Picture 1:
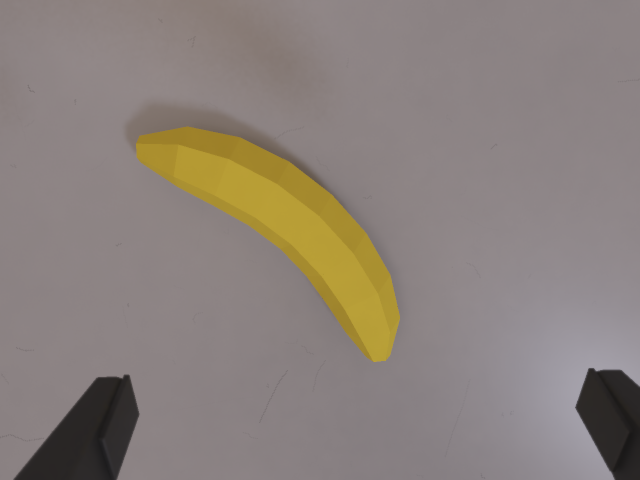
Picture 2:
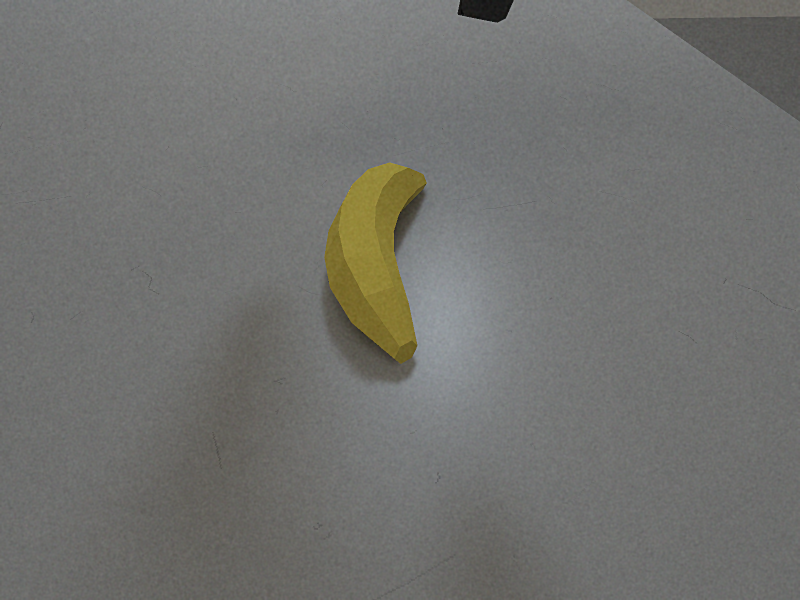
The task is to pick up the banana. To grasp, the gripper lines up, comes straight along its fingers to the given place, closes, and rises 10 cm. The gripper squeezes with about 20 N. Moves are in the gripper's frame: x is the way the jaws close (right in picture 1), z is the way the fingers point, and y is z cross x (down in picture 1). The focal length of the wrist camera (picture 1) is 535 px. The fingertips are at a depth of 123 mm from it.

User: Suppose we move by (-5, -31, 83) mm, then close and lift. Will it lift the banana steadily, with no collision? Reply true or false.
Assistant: false
